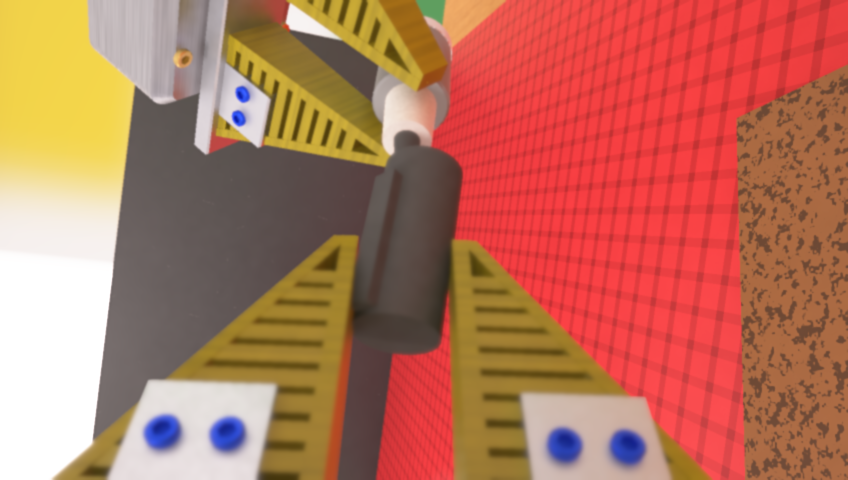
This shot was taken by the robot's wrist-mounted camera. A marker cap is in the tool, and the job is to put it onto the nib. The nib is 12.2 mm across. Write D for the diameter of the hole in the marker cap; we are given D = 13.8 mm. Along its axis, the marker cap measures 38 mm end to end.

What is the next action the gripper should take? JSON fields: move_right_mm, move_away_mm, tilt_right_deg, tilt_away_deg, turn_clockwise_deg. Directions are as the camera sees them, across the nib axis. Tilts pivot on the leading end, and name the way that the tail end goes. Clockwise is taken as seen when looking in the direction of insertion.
{"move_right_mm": -4.3, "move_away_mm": 1.4, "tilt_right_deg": 4, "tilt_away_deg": -11, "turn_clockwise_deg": 0}

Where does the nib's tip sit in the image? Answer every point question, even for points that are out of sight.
(403, 168)

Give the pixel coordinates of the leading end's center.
(424, 171)

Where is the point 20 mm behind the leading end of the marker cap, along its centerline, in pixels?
(410, 251)

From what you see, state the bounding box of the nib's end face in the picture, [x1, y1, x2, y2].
[395, 161, 412, 174]

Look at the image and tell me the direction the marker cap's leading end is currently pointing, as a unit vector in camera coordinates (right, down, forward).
[0.14, -0.83, 0.54]

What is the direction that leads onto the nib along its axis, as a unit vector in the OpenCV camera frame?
[0.05, -0.72, 0.69]

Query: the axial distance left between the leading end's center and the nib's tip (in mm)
2.2 mm

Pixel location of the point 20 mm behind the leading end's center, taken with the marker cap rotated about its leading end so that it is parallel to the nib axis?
(419, 239)

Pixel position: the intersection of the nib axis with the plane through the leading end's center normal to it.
(403, 174)

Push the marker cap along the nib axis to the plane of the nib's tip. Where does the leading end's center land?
(424, 164)

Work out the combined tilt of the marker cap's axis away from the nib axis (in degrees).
12°
